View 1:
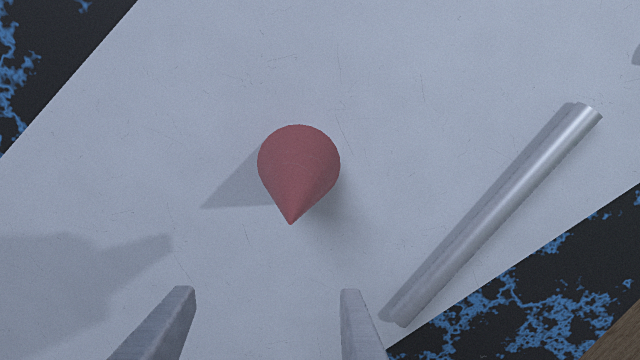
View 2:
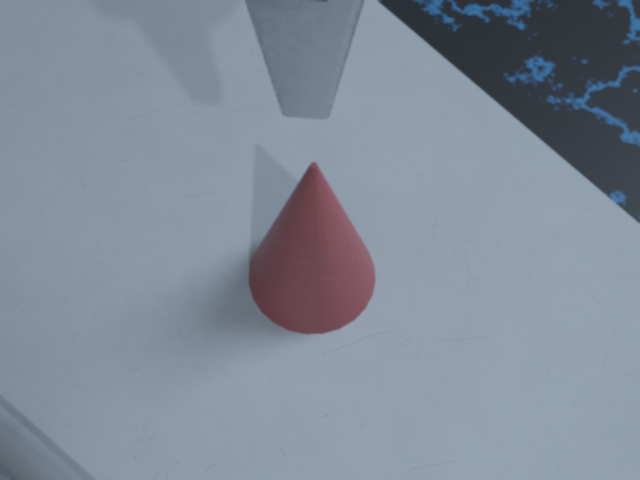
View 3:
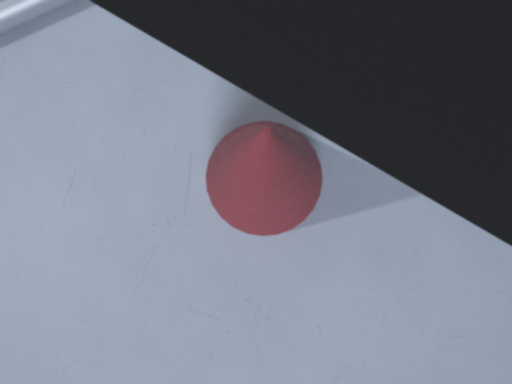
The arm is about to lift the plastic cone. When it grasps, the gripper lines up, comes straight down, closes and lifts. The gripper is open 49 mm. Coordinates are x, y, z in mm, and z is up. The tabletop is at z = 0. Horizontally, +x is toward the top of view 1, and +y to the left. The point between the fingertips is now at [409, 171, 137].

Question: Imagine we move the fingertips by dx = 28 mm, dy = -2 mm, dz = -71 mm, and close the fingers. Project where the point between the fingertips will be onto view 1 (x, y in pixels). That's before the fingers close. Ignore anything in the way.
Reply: [287, 157]

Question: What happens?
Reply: The fingers miss it, and close on air.

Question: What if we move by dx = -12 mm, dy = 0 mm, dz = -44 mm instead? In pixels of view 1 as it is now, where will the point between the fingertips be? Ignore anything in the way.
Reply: [280, 258]

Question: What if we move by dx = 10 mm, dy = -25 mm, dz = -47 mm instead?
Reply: [335, 211]

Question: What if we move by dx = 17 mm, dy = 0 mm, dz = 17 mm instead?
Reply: [258, 287]
